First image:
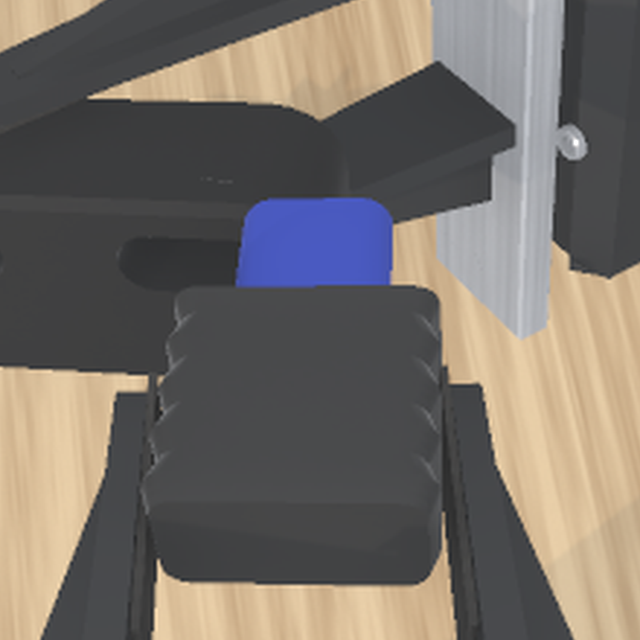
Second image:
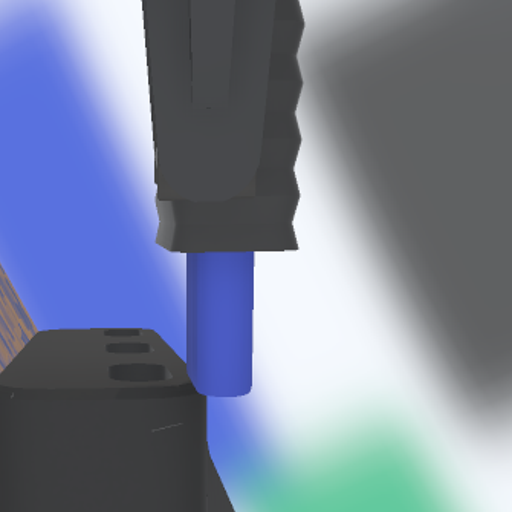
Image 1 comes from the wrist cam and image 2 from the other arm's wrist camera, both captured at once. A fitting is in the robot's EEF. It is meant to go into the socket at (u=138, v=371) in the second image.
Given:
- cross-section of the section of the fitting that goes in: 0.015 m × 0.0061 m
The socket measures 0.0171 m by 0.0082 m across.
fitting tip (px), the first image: (318, 219)
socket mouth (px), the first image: (194, 266)
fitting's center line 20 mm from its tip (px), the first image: (305, 370)
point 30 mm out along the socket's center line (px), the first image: (129, 495)
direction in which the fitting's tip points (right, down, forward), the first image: [0.08, -0.69, 0.72]
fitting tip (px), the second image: (217, 381)
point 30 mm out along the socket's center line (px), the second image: (136, 142)
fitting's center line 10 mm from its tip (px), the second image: (217, 294)
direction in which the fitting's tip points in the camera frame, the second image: [0.02, 0.98, 0.17]
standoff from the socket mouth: 1 mm
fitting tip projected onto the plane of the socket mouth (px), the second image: (217, 387)
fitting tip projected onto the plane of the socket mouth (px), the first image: (319, 215)

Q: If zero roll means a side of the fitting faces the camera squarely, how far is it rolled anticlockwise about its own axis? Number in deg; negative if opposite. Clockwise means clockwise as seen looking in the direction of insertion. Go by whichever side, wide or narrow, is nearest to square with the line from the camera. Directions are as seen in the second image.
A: 9

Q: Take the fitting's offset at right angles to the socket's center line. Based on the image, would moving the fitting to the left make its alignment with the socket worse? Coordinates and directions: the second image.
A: No

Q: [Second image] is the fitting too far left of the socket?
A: no

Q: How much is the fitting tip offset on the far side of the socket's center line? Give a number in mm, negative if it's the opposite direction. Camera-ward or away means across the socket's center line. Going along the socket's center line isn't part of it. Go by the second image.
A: -13

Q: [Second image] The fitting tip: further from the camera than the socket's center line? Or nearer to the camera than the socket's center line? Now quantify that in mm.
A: 13 mm nearer

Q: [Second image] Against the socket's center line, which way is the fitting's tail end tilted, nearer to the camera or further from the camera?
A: nearer

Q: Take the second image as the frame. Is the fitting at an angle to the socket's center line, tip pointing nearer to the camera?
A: no

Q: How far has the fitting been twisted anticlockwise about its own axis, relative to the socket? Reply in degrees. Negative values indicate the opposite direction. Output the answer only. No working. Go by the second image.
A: 0

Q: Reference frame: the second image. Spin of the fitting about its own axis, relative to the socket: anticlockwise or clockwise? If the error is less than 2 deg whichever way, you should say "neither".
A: neither
